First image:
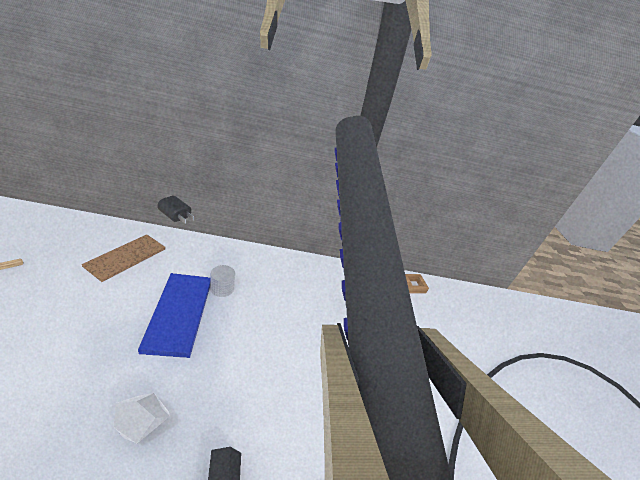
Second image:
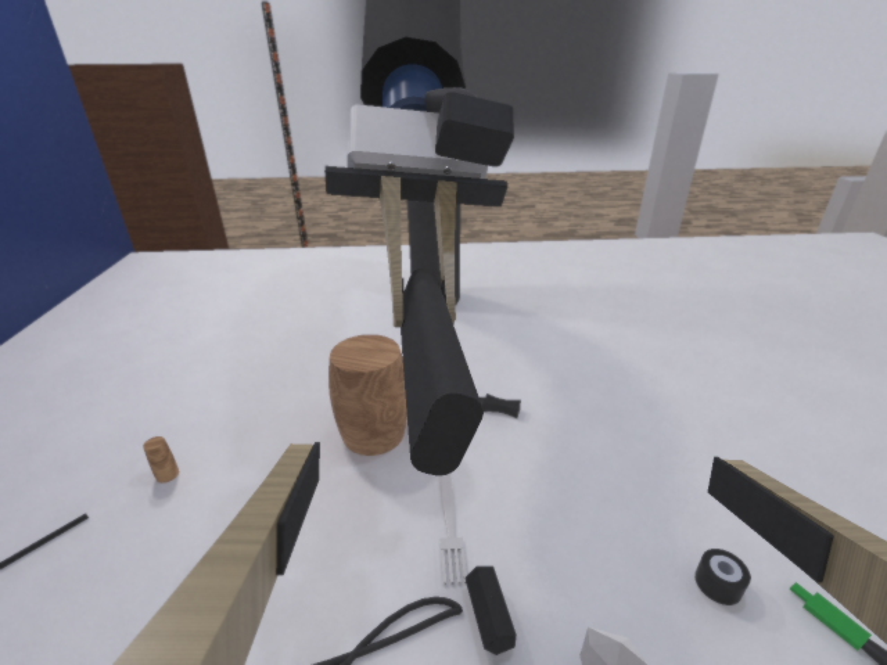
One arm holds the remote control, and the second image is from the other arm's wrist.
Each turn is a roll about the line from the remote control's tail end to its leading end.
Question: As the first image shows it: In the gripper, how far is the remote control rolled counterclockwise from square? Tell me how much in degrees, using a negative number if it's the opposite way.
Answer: 17
